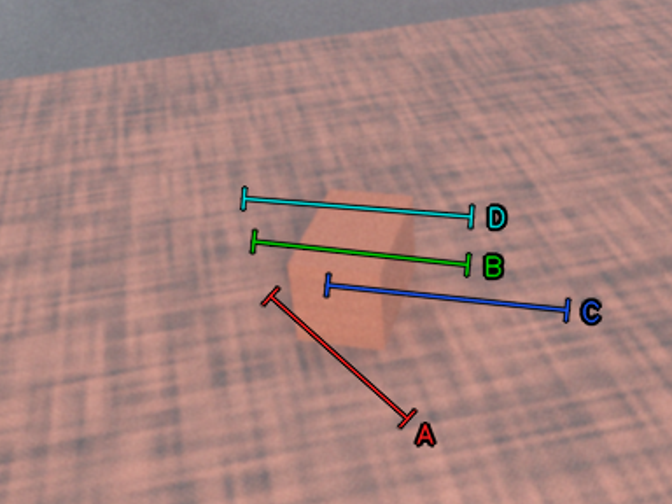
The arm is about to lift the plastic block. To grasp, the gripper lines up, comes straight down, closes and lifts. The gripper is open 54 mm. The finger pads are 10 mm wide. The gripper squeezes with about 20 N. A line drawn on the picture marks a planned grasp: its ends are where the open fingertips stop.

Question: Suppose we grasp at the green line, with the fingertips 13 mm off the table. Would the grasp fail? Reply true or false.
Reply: false
